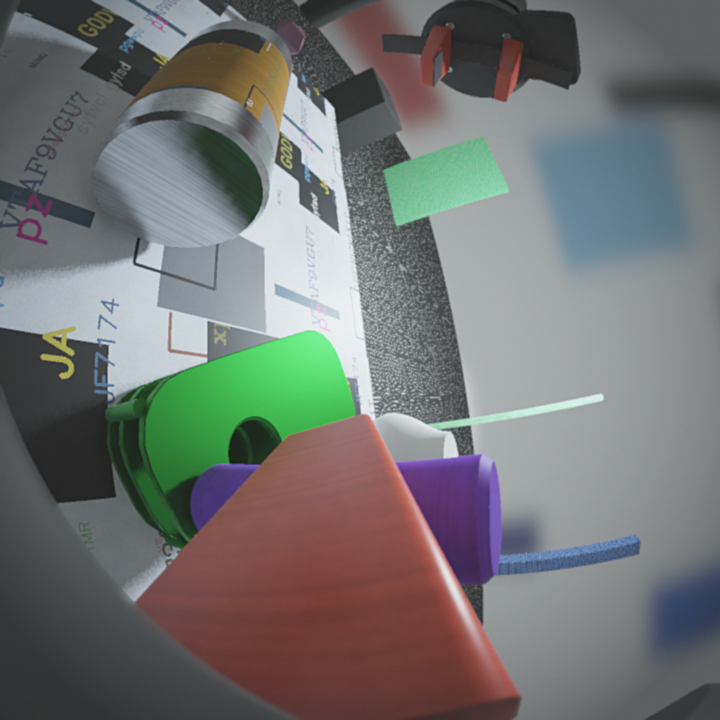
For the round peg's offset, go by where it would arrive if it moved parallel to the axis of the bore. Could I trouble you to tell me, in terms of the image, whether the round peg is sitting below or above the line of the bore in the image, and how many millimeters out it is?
Below, 15 mm
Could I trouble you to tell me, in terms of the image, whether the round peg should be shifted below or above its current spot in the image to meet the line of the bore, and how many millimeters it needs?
Above, 15 mm
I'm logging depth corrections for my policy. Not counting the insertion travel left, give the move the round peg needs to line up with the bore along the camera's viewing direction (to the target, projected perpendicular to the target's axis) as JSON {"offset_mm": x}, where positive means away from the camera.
{"offset_mm": 15}
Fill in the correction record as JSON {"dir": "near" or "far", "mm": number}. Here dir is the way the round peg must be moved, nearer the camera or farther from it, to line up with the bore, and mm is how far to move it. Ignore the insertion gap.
{"dir": "far", "mm": 15}
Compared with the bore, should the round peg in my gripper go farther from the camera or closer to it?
It should go farther from the camera.
